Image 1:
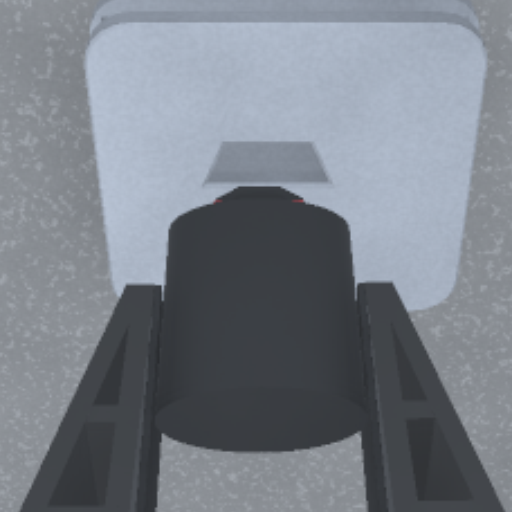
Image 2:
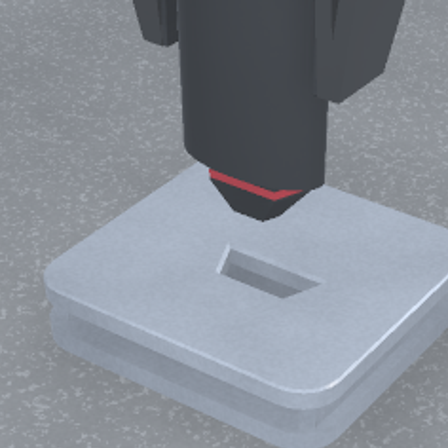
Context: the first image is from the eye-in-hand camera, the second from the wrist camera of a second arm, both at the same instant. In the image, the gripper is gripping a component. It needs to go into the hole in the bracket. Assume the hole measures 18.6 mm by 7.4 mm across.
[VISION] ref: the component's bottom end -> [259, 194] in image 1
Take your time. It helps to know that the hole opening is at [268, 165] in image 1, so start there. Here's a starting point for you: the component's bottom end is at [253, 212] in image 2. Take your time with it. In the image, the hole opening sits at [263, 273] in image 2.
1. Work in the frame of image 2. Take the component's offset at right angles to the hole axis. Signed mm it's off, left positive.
1.6 mm

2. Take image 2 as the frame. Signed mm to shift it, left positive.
-1.6 mm

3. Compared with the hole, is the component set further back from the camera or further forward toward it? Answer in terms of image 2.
Further forward

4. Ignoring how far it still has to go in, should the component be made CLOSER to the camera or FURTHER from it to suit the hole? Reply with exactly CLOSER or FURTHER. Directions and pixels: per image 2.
FURTHER
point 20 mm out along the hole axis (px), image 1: [269, 252]
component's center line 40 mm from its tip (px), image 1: [261, 410]
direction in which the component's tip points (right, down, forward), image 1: [-0.03, -0.69, 0.72]
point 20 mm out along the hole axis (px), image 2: [263, 154]
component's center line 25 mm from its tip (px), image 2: [252, 40]
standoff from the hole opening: 13.3 mm
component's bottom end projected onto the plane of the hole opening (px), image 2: [253, 289]
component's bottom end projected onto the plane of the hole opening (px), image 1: [258, 138]
